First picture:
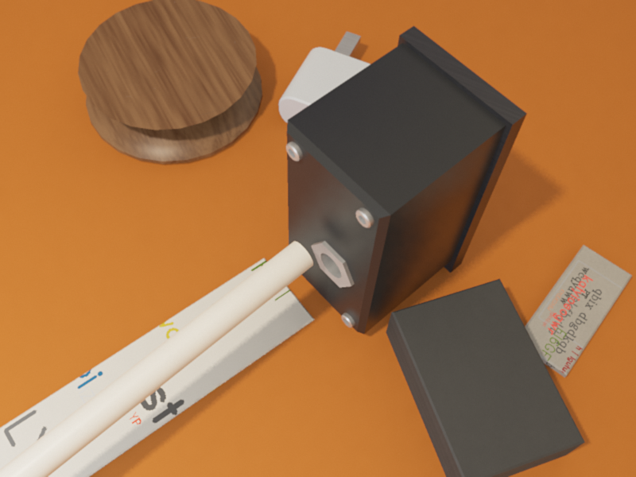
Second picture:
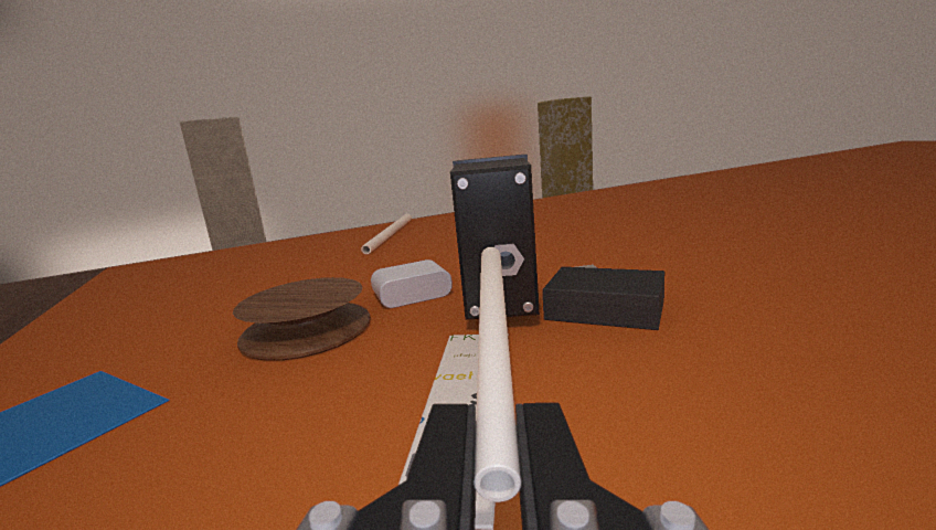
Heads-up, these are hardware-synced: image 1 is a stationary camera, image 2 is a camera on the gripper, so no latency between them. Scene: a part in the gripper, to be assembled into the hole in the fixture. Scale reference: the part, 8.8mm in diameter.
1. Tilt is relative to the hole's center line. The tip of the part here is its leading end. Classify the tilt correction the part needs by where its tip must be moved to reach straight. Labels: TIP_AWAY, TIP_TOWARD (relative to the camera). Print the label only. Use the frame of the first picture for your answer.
TIP_AWAY
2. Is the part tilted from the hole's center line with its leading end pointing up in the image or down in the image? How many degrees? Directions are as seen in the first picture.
Up, 1°
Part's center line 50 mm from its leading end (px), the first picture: [160, 365]
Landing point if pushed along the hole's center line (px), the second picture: [490, 253]
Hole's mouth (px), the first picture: [330, 265]
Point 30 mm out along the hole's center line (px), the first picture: [250, 328]
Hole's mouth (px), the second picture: [505, 260]
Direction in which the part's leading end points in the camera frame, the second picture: [0.04, -0.33, 0.94]
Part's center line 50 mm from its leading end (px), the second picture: [492, 298]
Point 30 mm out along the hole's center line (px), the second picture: [508, 280]
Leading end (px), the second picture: [490, 256]
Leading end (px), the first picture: [303, 253]
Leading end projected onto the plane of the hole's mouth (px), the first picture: [316, 243]
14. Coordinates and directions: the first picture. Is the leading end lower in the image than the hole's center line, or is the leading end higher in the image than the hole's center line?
Higher
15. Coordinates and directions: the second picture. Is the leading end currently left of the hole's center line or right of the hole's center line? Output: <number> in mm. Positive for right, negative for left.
-7
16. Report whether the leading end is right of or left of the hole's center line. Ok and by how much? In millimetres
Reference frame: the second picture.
Left, 7 mm
